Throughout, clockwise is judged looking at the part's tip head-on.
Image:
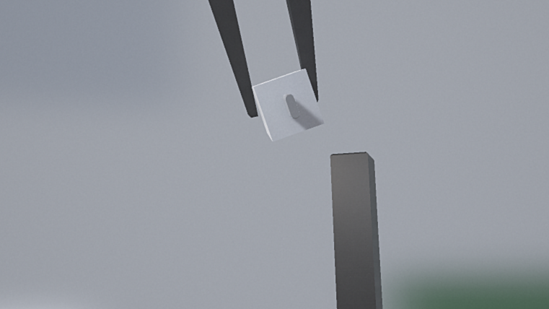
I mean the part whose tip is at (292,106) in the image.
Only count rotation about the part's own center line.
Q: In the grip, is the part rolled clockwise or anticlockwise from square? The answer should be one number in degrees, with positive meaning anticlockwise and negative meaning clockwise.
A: 7
